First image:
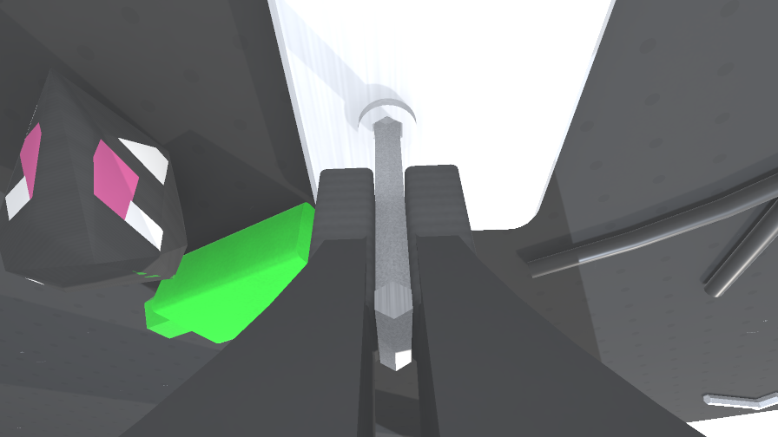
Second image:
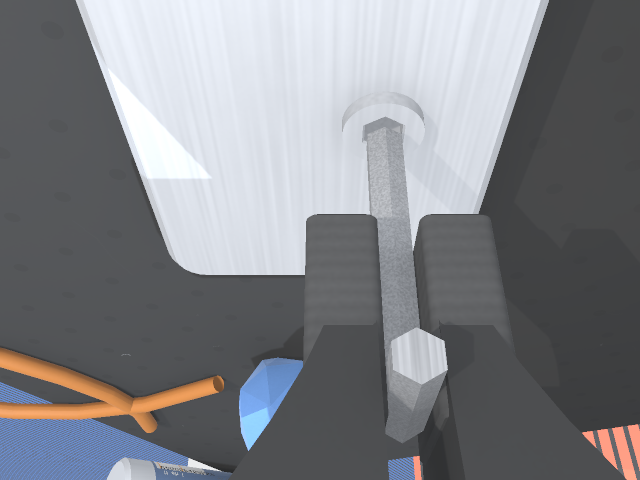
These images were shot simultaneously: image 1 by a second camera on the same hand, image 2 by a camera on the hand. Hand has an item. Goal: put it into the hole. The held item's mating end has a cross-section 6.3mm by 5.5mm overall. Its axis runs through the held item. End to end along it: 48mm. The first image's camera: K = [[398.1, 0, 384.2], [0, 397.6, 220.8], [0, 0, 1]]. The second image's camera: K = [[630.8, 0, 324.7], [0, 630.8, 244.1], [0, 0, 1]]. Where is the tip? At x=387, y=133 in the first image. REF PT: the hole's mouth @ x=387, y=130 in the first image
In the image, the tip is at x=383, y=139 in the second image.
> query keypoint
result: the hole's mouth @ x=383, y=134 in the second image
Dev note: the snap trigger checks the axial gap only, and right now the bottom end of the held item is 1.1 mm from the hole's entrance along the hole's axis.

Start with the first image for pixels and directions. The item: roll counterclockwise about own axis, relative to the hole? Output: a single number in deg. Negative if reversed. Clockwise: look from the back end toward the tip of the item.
0

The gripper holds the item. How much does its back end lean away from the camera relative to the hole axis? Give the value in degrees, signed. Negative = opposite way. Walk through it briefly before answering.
Tip at x=387, y=133
30 mm back along its center line: x=391, y=234
If it were straight, that would be at x=391, y=234
The difference has a component of 0.0 px closer to the camera
At about 3.63 px/mm, that's 0.0 / 3.63 = 0.0 mm
Its back end leans asin(0.0 / 30) = 0° that way
Final answer: 0
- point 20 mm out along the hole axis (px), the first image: x=389, y=191
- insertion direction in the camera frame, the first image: [-0.02, -0.74, 0.67]
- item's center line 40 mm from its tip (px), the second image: x=400, y=370
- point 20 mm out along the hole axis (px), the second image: x=390, y=234
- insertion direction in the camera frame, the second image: [0.00, -0.83, 0.56]
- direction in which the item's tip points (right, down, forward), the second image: [0.00, -0.83, 0.56]
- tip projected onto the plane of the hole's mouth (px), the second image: x=383, y=134
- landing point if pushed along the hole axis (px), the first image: x=387, y=130
